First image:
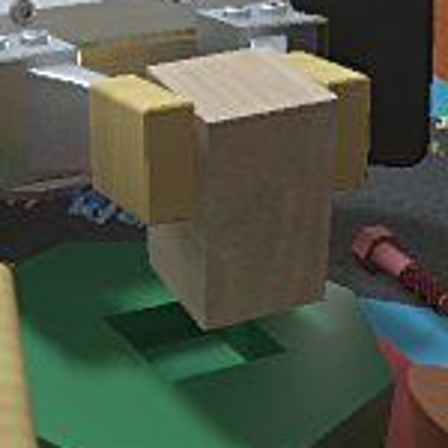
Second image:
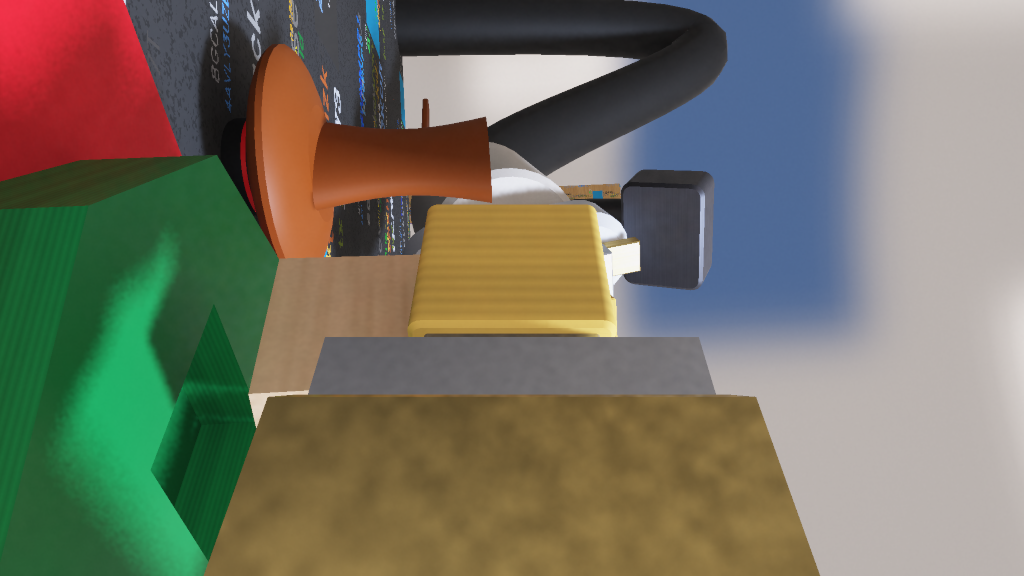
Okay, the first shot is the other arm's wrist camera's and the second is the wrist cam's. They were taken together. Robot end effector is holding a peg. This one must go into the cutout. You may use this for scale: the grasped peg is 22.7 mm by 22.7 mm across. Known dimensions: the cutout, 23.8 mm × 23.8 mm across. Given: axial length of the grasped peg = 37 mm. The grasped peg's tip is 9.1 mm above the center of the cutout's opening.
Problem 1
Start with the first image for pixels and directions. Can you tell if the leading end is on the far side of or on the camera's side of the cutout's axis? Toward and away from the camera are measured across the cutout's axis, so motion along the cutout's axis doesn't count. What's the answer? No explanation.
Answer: far side
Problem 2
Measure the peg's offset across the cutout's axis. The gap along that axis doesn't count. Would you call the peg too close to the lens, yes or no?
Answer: No
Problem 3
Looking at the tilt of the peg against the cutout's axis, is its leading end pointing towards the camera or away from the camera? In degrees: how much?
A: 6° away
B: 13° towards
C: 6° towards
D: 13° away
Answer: A
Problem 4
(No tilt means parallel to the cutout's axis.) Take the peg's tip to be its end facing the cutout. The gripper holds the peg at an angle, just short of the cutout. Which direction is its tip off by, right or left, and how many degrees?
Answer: Right, 2 degrees
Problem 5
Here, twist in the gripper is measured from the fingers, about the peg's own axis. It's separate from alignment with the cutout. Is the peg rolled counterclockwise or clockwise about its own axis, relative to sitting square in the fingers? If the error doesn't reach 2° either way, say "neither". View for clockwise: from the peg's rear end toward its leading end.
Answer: clockwise
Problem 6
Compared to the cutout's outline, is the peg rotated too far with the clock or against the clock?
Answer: with
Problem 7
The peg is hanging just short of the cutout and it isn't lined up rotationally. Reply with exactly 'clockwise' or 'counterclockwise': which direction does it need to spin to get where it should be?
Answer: counterclockwise
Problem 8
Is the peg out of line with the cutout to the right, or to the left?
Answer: right
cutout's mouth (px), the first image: [193, 334]
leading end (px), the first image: [235, 281]
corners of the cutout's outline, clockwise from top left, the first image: [102, 317], [216, 291], [288, 351], [167, 381]
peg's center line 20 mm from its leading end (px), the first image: [238, 177]
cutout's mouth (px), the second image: [217, 440]
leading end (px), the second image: [280, 393]
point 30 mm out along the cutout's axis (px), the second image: [463, 425]
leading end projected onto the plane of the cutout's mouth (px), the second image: [200, 398]
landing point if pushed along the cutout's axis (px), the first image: [231, 327]
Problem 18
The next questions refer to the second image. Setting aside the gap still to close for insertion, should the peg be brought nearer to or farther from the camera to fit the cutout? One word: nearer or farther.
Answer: farther
